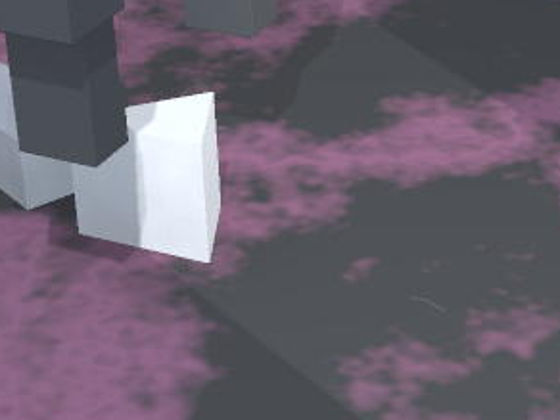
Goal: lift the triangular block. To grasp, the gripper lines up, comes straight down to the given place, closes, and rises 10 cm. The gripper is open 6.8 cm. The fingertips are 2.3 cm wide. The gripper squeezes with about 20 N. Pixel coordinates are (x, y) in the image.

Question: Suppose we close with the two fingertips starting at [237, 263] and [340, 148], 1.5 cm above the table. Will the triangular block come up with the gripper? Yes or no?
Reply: No
